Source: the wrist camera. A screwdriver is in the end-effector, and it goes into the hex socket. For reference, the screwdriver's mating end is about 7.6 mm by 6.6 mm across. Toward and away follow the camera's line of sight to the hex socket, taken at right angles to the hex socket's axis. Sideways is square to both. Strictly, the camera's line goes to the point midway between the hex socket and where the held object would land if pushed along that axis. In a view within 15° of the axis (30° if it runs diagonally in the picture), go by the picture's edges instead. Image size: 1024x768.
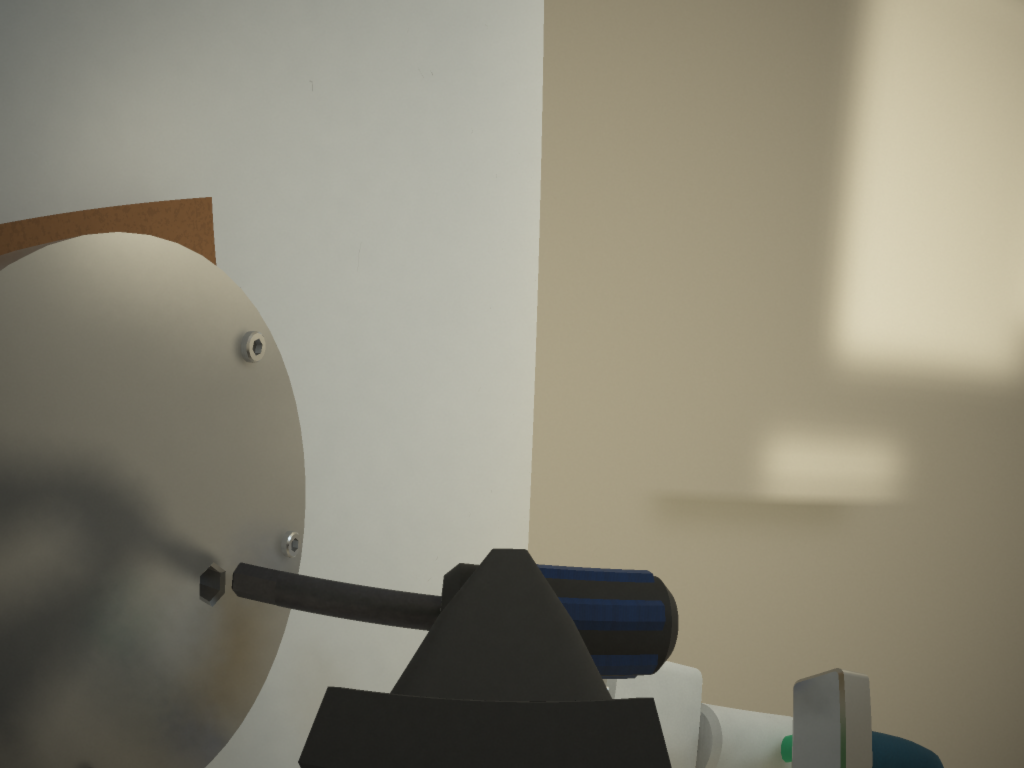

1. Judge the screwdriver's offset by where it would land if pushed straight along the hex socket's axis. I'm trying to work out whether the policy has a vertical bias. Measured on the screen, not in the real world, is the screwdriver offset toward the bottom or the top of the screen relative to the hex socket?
Top
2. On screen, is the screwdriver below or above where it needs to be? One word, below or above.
above
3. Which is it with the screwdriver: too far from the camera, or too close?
Too far from the camera, 2.4 mm.
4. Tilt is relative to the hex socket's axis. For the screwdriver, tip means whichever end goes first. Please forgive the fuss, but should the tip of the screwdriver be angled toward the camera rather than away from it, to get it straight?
No
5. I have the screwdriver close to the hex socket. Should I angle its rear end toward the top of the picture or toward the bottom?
Bottom
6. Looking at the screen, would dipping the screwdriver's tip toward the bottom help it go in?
No
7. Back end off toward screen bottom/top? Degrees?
Toward screen top, 4°
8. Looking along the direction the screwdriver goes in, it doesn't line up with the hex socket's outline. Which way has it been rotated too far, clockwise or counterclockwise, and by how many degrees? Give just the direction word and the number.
clockwise 5
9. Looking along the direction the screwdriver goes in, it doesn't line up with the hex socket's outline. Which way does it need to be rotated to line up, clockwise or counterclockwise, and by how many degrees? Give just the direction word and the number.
counterclockwise 5
